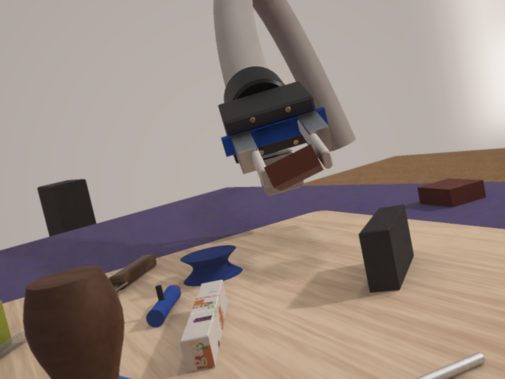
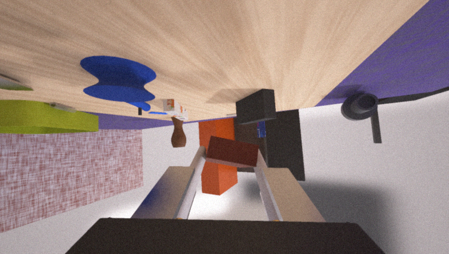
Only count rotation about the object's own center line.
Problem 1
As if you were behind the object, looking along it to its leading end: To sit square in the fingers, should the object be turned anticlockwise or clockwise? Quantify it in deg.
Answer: anticlockwise, 9 degrees
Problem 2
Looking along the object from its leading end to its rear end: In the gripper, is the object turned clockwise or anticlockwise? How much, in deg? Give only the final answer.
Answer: anticlockwise, 9 degrees
